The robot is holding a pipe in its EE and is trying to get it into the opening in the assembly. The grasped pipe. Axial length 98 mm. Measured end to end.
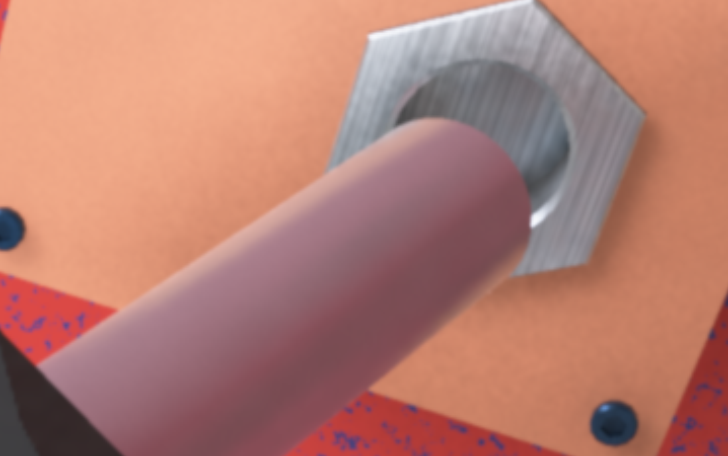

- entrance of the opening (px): (478, 152)
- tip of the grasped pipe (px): (443, 208)
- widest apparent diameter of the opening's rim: 180 px
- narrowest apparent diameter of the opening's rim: 167 px
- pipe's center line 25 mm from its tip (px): (312, 304)
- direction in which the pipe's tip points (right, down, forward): [0.64, -0.43, 0.64]
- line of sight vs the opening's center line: 17.6°
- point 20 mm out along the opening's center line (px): (457, 212)
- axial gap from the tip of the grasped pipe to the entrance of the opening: 2.25 cm
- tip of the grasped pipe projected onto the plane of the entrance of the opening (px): (467, 140)
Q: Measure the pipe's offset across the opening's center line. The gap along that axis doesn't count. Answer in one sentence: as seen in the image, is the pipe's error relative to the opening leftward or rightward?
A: Its error is leftward.
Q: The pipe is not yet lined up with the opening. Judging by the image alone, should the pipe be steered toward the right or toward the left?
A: Toward the right
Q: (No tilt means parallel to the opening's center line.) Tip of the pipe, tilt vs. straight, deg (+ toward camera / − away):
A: 9.4°
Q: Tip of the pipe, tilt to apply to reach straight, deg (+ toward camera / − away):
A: -9.4°
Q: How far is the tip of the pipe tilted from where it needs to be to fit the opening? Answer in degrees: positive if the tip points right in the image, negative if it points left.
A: +19.0°
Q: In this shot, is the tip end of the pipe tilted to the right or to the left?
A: It's tilted to the right.
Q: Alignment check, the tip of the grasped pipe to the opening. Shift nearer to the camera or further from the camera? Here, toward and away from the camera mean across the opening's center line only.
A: further
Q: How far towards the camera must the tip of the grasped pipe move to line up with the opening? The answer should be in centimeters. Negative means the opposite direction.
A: -0.09
